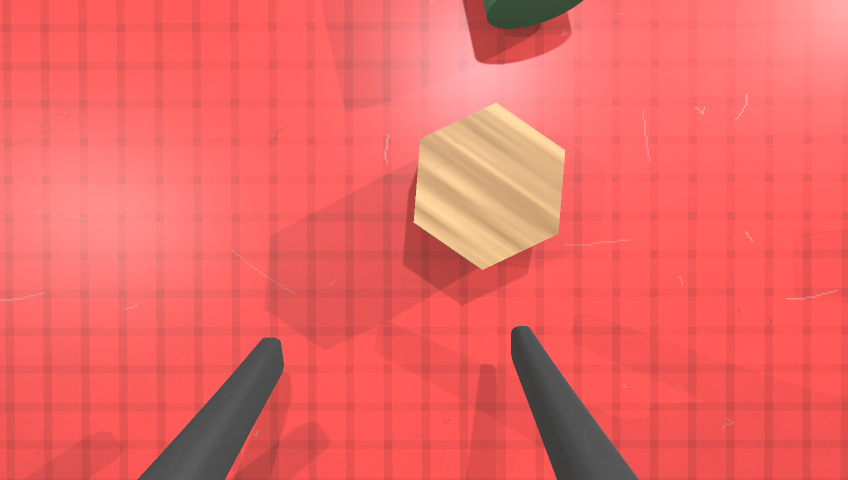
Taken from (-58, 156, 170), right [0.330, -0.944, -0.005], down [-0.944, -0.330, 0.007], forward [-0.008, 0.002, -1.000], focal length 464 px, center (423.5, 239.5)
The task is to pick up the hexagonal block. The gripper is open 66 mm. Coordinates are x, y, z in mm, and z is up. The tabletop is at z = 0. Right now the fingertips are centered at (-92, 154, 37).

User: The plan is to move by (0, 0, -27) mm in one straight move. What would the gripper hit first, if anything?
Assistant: Nothing

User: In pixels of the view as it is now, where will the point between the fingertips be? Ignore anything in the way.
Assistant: (401, 329)
